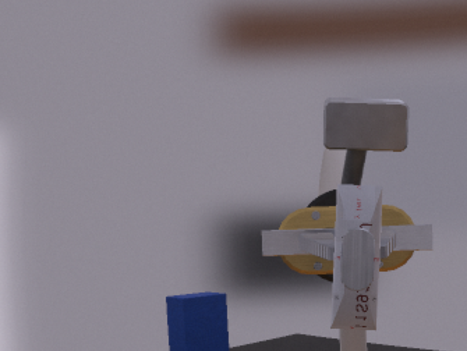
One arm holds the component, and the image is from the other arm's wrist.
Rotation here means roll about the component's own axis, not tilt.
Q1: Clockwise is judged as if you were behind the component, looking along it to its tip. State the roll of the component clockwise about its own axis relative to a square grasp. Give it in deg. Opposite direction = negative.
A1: -5

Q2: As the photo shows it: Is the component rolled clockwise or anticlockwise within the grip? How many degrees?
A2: 5 degrees clockwise
